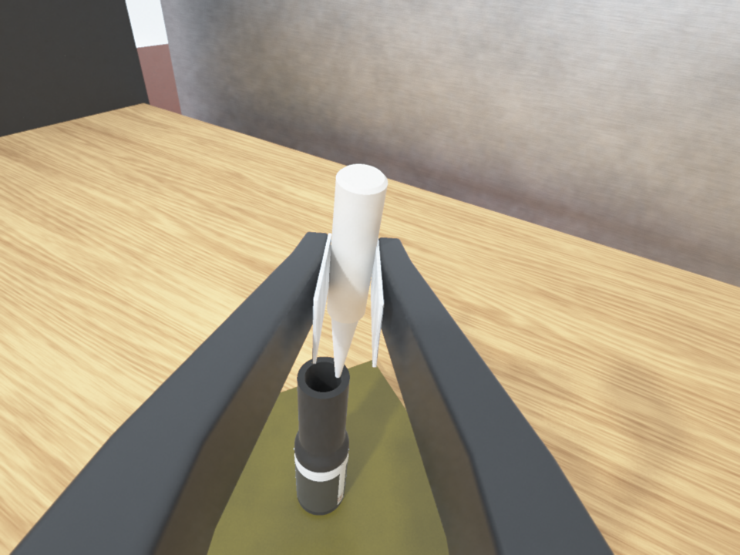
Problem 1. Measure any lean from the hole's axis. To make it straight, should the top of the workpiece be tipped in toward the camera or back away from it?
It should be tipped 7 degrees back away from the camera.
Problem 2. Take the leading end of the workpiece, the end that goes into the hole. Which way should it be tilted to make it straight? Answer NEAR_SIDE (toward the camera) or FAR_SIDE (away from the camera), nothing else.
NEAR_SIDE
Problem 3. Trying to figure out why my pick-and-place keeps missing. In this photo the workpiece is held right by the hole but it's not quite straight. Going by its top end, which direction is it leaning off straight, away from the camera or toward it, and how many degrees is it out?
Toward the camera, 7°
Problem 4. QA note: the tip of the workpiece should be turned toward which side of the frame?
Right
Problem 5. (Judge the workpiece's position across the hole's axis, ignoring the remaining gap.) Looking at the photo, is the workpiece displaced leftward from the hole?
No
